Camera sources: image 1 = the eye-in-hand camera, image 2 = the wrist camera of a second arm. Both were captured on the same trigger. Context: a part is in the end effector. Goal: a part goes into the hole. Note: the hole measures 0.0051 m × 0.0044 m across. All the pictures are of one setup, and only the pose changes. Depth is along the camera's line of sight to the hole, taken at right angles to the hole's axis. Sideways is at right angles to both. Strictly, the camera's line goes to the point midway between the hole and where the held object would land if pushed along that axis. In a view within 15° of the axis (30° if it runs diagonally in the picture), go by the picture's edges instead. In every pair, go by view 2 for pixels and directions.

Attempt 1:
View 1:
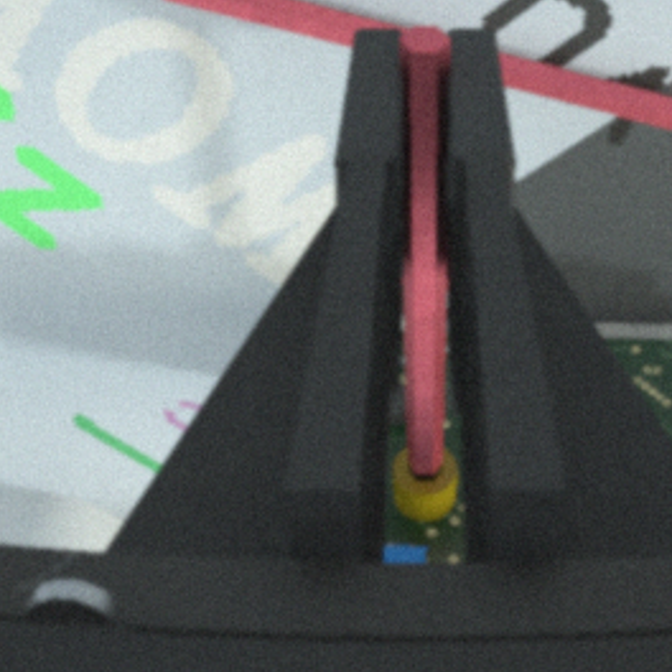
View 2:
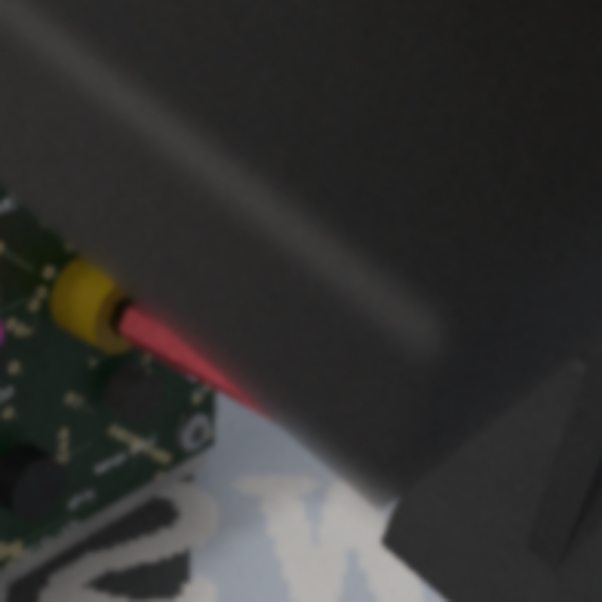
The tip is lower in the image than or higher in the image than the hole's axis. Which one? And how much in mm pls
0 mm

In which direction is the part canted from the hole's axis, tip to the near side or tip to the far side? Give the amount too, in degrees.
0.3 degrees to the near side

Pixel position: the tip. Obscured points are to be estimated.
(135, 320)

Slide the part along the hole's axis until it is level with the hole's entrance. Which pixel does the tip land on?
(125, 315)

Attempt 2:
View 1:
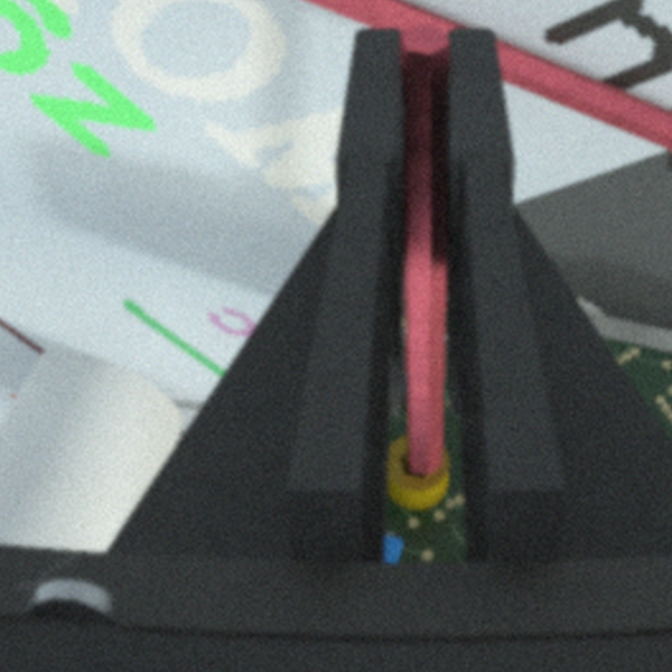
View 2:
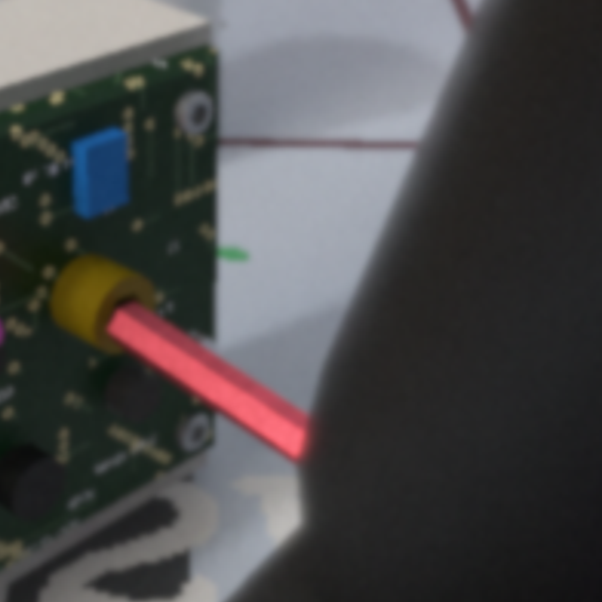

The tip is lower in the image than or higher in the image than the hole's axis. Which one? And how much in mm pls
1 mm lower

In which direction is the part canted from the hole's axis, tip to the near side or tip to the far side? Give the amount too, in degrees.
8.7 degrees to the near side

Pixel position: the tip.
(122, 320)

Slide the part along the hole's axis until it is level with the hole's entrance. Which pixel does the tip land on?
(117, 318)

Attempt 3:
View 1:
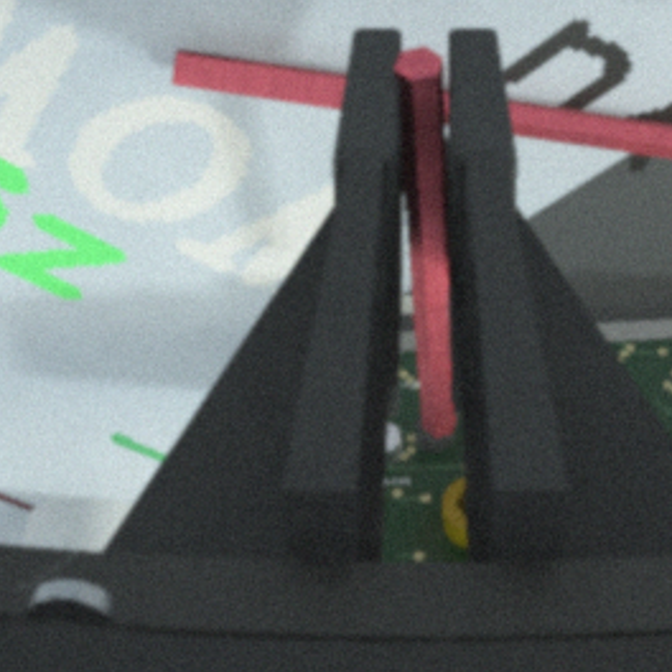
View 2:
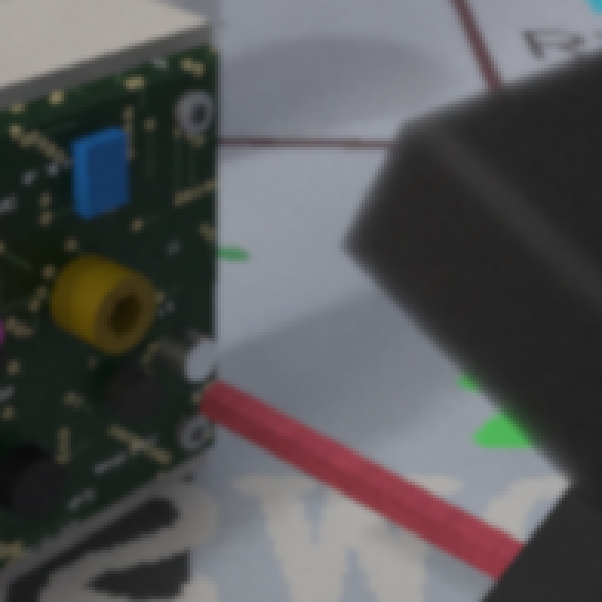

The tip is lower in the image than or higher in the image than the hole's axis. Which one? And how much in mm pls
3 mm lower

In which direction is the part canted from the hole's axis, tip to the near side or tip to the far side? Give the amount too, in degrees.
0.1 degrees to the far side

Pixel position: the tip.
(212, 398)

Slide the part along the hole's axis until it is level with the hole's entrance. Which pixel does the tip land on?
(156, 367)

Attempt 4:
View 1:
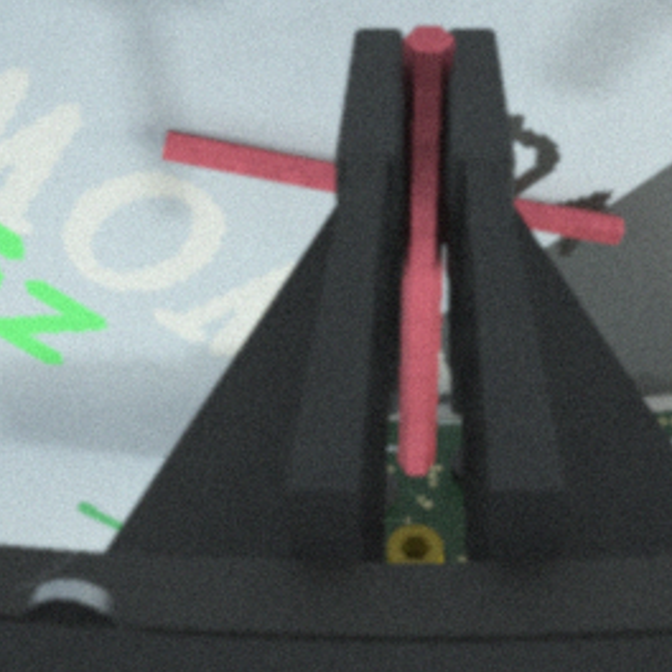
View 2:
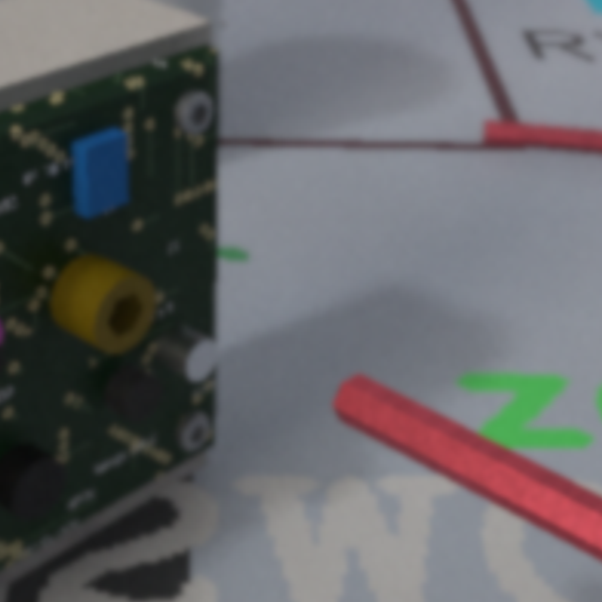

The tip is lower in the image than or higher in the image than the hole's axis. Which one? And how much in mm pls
3 mm higher

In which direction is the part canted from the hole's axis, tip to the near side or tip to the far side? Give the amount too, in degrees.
0.5 degrees to the far side

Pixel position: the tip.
(347, 395)

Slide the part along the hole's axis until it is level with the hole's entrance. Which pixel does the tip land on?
(125, 282)
